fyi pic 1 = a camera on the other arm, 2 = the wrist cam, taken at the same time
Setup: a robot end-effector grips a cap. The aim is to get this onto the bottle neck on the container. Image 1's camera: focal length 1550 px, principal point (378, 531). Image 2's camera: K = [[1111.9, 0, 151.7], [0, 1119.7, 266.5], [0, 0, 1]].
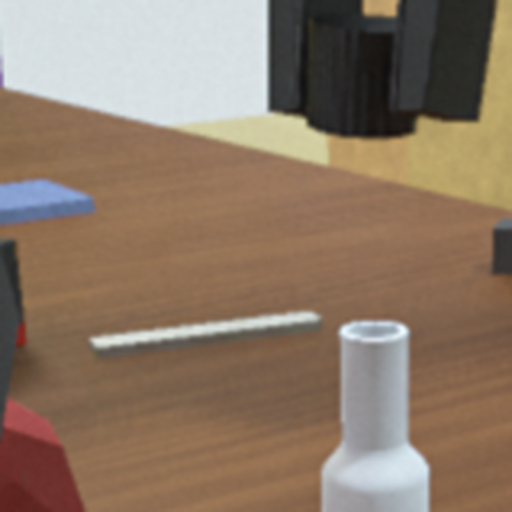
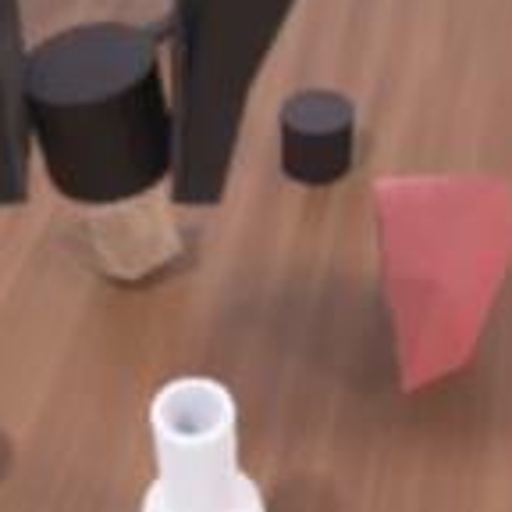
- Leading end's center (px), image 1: (361, 127)
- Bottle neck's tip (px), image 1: (373, 330)
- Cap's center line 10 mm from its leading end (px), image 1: (365, 56)
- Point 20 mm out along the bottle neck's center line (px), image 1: (372, 207)
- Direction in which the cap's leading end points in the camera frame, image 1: [-0.06, 0.89, 0.45]
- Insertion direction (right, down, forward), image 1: [0.01, 0.92, 0.40]
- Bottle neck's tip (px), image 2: (192, 410)
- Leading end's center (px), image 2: (112, 161)
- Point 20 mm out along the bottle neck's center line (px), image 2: (182, 309)
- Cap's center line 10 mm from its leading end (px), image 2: (95, 94)
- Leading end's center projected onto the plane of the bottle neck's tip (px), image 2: (139, 347)
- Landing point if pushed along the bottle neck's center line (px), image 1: (364, 355)

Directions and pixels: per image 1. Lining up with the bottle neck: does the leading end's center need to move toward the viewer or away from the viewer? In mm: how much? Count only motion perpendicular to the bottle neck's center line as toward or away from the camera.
13.9 mm away

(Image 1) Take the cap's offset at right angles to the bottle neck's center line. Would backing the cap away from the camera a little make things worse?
No

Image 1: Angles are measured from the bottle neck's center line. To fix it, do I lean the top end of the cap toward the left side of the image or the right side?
Left side

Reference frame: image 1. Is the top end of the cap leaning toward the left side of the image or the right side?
Right side

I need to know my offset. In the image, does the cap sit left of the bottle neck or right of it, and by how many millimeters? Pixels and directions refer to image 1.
Left of it, 1.5 mm

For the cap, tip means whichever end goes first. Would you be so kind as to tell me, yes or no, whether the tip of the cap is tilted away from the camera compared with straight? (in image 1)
Yes

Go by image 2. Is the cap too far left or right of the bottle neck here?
left

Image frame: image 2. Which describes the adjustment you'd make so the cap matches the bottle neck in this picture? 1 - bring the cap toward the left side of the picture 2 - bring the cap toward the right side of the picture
2
